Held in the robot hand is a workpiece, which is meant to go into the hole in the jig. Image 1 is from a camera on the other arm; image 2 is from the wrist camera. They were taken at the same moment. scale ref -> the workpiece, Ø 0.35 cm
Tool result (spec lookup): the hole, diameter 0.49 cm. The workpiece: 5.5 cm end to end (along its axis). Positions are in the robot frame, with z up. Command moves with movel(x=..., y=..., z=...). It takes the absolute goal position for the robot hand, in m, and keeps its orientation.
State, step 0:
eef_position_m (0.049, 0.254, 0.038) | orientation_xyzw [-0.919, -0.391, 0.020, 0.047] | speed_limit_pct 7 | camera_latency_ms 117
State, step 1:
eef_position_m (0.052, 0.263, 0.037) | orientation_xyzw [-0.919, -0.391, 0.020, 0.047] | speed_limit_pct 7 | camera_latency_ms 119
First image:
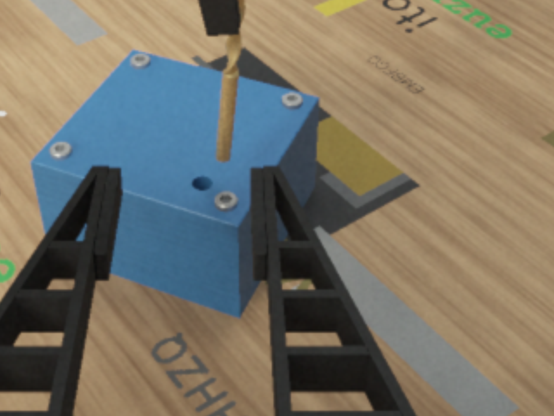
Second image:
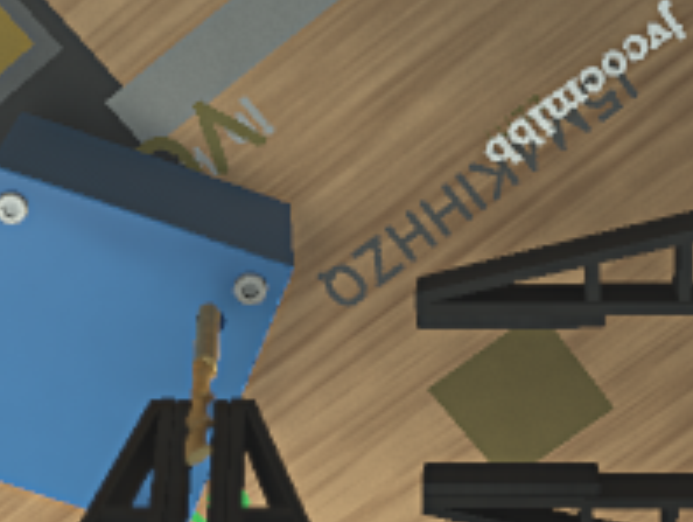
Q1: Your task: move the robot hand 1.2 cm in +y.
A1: movel(x=0.052, y=0.275, z=0.037)
